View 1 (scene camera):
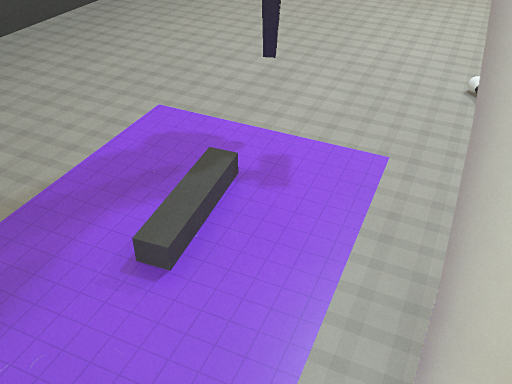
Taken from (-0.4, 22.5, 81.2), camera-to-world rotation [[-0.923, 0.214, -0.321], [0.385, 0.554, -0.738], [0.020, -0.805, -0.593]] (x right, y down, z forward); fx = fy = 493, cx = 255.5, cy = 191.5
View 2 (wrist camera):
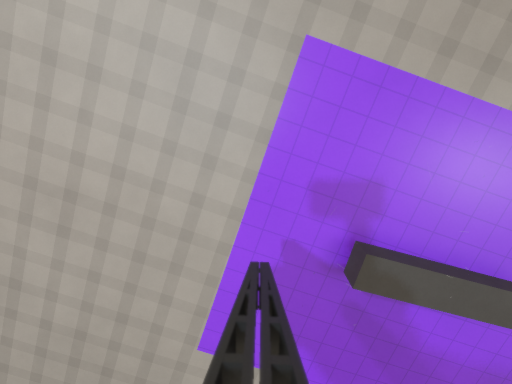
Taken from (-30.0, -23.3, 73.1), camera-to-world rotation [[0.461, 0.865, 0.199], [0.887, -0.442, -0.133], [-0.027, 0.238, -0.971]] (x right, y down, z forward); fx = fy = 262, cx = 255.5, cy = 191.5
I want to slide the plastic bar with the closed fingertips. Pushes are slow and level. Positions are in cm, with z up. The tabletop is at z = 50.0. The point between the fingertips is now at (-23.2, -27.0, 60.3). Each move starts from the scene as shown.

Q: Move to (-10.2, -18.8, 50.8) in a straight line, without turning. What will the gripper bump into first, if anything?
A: The plastic bar

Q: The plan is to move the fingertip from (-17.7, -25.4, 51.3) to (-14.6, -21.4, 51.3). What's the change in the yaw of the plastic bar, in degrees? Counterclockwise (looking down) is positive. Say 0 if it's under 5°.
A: 0
